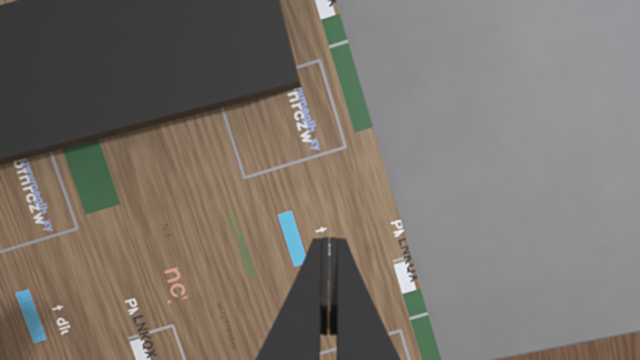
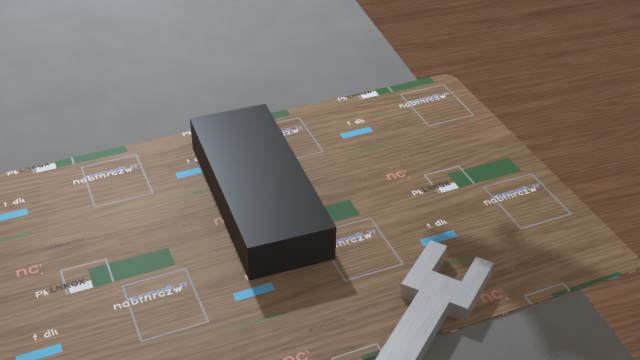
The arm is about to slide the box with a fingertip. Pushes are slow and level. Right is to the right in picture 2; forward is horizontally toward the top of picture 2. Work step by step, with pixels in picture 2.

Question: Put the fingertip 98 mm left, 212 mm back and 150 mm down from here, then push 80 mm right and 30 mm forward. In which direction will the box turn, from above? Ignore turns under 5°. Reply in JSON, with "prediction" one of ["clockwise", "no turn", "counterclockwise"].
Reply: Center of mass: (258, 184)
Path: (195, 271) to (300, 246)
Looking along the push, its line passes 73 mm right of the center of mass.
Pushing on the right turns it counterclockwise.
Answer: {"prediction": "counterclockwise"}
